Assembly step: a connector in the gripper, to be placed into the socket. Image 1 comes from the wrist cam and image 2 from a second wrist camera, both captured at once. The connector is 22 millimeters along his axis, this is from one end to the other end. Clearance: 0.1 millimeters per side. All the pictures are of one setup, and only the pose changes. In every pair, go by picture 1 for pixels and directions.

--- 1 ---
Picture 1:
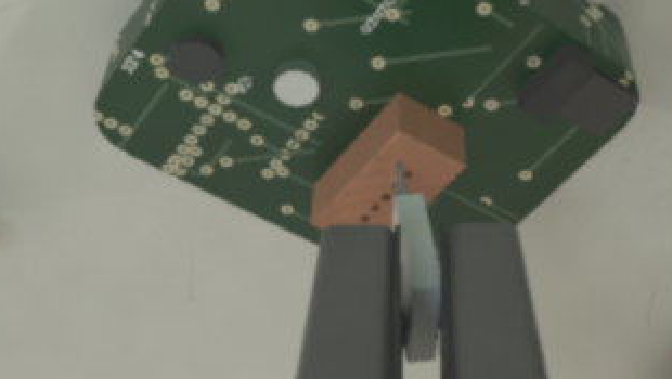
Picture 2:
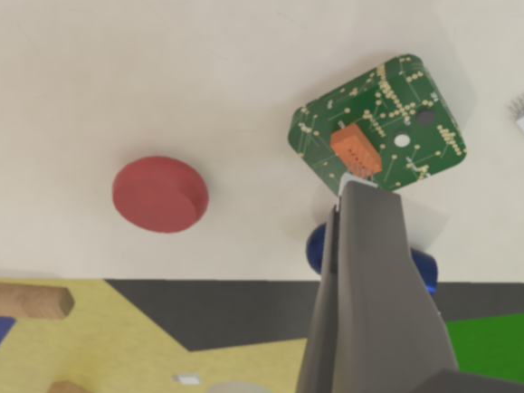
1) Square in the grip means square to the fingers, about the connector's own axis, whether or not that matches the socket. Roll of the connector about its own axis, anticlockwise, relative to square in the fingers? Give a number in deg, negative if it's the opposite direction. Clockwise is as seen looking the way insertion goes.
-4

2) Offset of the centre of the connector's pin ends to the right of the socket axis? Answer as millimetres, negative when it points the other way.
1.4

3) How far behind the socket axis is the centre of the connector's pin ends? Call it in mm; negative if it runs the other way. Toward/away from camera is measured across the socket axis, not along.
-2.6
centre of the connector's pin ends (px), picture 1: (396, 192)
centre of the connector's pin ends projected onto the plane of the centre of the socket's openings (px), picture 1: (396, 184)
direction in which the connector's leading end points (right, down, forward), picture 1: [-0.15, -0.63, 0.77]

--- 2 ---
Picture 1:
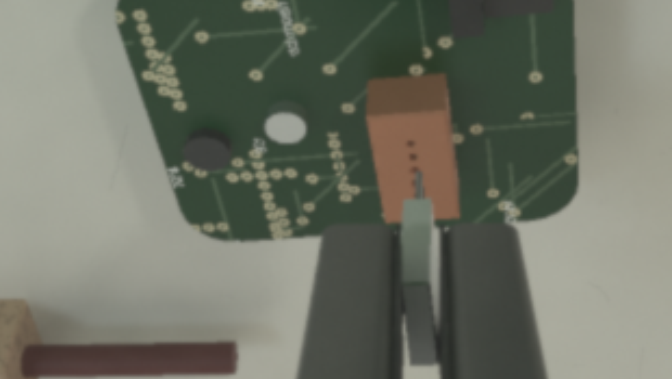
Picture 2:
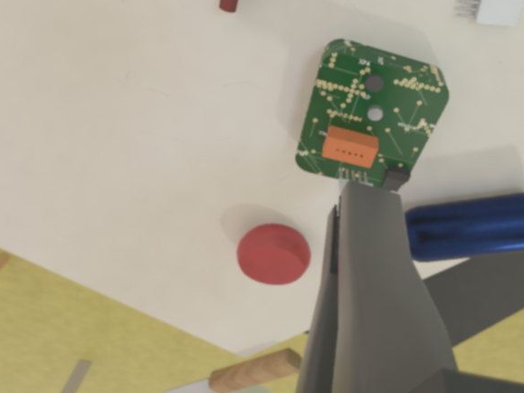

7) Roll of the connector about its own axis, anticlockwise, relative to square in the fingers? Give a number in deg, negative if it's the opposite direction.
4

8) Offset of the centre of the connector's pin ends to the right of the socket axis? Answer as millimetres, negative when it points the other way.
1.1

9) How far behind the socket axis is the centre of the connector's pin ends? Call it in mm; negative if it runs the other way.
-2.2
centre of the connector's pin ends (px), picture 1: (422, 203)
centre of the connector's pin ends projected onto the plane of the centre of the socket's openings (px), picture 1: (422, 159)
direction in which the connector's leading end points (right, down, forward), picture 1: [0.03, -0.54, 0.84]
